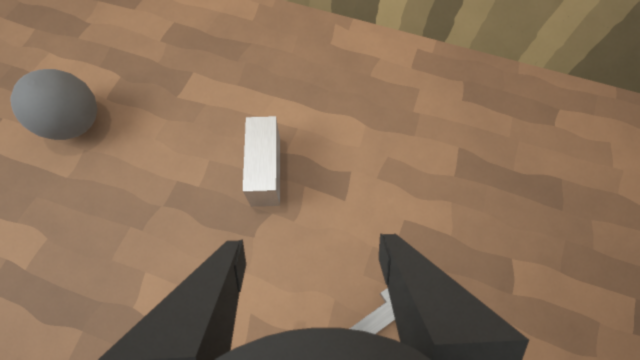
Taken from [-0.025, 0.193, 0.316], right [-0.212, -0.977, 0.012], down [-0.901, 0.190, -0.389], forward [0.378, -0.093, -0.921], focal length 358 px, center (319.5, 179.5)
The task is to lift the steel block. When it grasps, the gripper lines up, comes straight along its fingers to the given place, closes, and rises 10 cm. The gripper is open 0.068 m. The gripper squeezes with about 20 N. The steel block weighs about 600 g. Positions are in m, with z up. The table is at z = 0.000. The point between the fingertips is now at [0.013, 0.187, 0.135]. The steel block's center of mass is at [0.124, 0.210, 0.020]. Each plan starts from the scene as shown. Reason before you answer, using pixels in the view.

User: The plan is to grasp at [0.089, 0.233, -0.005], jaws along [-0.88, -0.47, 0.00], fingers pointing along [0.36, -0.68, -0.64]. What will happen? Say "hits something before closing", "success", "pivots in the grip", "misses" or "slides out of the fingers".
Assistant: Open fingertips: [227, 185] and [270, 239]
Their height above the table: -0.005 m
Way in: a finger hits the table at [254, 251].
Answer: hits something before closing

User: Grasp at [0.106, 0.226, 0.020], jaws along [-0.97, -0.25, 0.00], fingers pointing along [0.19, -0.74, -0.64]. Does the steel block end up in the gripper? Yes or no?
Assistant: Open fingertips: [234, 153] and [263, 216]
Their height above the table: 0.020 m
Way in: clear.
The fingers overlap it by 0.015 m from their tips.
They meet a corner or a slope.
That's too steep for friction to hold.
Answer: No

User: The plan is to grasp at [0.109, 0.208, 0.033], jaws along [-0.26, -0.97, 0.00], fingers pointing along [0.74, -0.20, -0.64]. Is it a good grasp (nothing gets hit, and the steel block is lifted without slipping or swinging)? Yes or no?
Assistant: Open fingertips: [227, 169] and [305, 173]
Their height above the table: 0.033 m
Way in: clear.
The fingers overlap it by 0.021 m from their tips.
Width at the pads: 0.030 m
Once gripped, the pads press on it head-on.
Weight: about 600 g
Center of mass: [263, 162]
The pads can hold that.
Answer: Yes

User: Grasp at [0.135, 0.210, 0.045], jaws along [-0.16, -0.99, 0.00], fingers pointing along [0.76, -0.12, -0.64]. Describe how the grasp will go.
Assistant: Open fingertips: [218, 140] and [297, 137]
Their height above the table: 0.045 m
Way in: clear.
The fingers overlap it by 0.003 m from their tips.
Width at the pads: 0.026 m
Once gripped, the pads press on it head-on.
Weight: about 600 g
Center of mass: [263, 162]
The pads can hold that.
Answer: It's held firmly, and lifts cleanly.

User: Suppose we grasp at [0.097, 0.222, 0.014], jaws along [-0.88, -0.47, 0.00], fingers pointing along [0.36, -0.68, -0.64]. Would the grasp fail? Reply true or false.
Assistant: Open fingertips: [233, 168] and [278, 222]
Their height above the table: 0.014 m
Way in: clear.
The fingers overlap it by 0.018 m from their tips.
They meet a corner or a slope.
That's too steep for friction to hold.
Answer: true

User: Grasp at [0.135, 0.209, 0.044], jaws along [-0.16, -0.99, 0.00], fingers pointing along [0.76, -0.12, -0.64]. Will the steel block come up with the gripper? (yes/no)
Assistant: Open fingertips: [219, 141] and [298, 138]
Their height above the table: 0.044 m
Way in: clear.
The fingers overlap it by 0.004 m from their tips.
Width at the pads: 0.026 m
Once gripped, the pads press on it head-on.
Weight: about 600 g
Center of mass: [263, 162]
The pads can hold that.
Answer: yes
